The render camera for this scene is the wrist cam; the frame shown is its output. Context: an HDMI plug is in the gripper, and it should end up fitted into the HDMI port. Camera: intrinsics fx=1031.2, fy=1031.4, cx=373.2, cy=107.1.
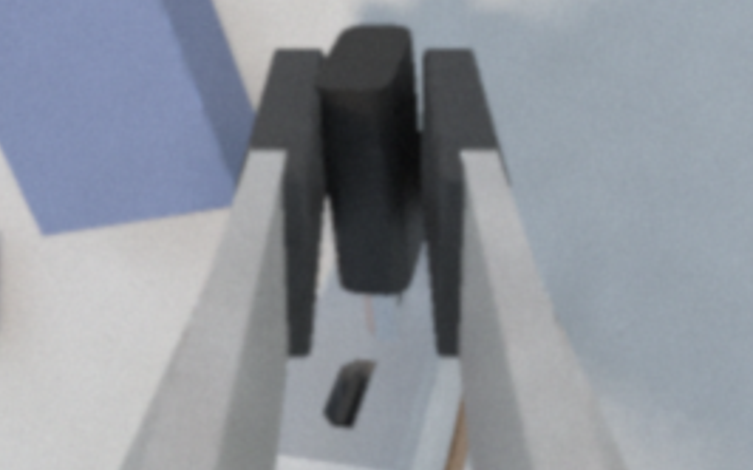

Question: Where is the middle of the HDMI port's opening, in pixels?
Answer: (348, 391)

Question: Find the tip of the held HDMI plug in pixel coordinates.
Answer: (390, 307)

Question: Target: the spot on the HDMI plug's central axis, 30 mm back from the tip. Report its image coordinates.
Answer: (371, 121)

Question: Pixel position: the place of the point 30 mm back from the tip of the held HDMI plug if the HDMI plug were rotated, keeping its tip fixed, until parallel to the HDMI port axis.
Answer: (382, 113)

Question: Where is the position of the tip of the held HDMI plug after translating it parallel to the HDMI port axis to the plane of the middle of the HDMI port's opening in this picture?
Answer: (394, 388)

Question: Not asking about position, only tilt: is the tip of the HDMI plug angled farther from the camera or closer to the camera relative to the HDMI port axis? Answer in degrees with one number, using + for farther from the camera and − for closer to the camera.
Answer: 4

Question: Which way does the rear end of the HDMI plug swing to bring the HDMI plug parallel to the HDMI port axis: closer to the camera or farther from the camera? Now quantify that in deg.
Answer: farther, 4°

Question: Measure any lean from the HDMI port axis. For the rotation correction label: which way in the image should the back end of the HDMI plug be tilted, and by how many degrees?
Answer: Right, 3°

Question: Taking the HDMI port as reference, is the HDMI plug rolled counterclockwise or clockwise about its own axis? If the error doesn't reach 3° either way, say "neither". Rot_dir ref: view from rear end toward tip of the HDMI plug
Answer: neither
